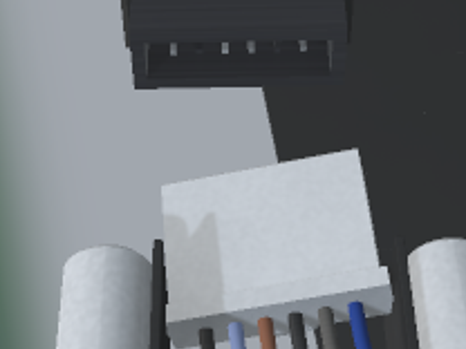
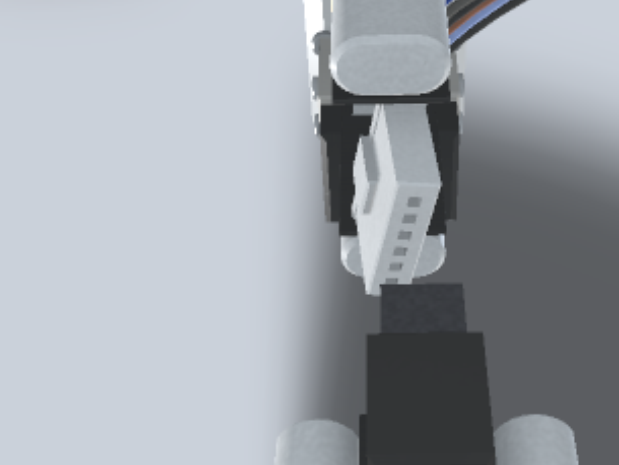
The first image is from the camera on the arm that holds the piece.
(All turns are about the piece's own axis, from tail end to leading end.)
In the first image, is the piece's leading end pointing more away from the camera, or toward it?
Away

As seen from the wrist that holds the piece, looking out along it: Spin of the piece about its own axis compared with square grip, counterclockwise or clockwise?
Counterclockwise
